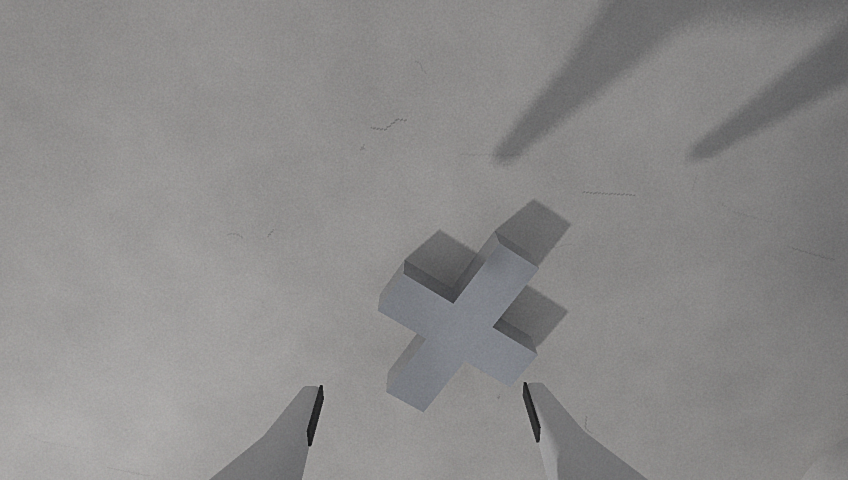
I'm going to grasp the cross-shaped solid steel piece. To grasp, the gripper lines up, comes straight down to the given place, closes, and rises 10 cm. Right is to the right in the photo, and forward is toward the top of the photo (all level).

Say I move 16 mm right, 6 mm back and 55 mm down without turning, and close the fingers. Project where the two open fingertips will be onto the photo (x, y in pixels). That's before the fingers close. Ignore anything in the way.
[385, 321] and [536, 319]

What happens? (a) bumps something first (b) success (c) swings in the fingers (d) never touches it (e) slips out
b

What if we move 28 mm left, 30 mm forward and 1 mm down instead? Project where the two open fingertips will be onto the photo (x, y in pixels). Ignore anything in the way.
[224, 304] and [436, 301]

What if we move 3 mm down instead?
[324, 387] and [521, 384]

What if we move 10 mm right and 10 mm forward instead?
[353, 365] and [556, 361]

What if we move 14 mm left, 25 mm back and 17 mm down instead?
[296, 421] and [470, 418]

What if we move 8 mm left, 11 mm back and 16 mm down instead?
[310, 389] and [489, 387]

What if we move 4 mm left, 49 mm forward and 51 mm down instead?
[326, 198] and [494, 196]

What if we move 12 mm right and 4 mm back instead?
[363, 401] and [561, 398]
